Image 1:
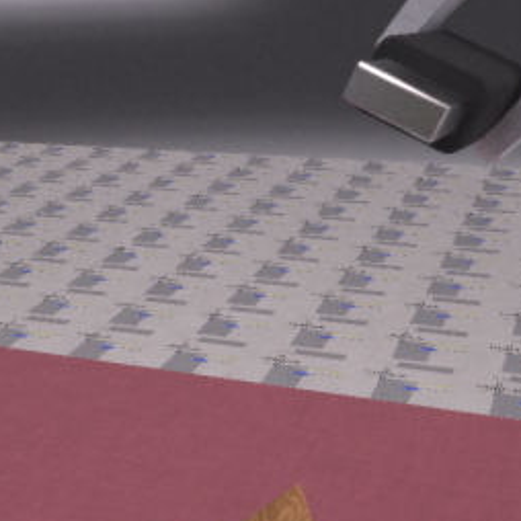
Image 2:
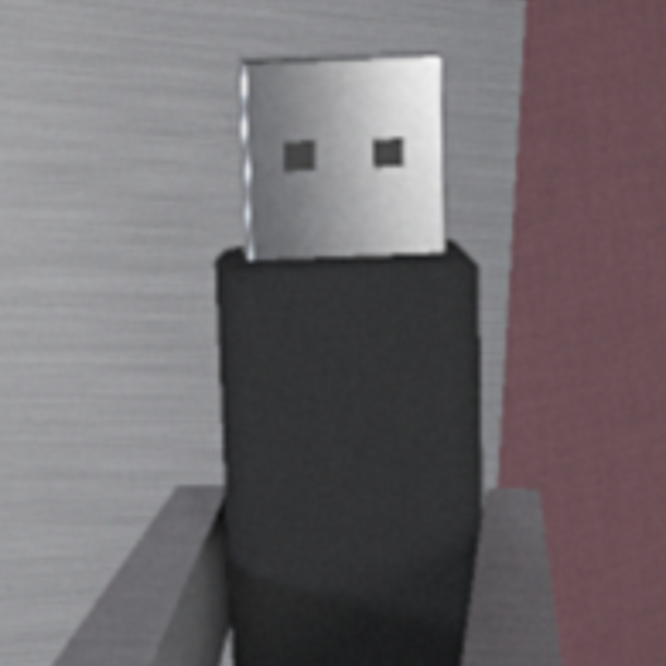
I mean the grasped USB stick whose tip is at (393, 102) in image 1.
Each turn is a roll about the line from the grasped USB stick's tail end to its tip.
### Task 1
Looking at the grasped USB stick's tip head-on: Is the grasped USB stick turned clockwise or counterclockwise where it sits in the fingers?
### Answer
Counterclockwise

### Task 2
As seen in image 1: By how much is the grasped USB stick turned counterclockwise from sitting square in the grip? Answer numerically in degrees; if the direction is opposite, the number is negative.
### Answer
14

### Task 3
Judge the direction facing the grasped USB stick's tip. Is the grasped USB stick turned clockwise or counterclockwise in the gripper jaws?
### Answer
Counterclockwise

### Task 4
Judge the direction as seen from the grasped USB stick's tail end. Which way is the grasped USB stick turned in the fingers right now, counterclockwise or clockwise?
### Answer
Clockwise
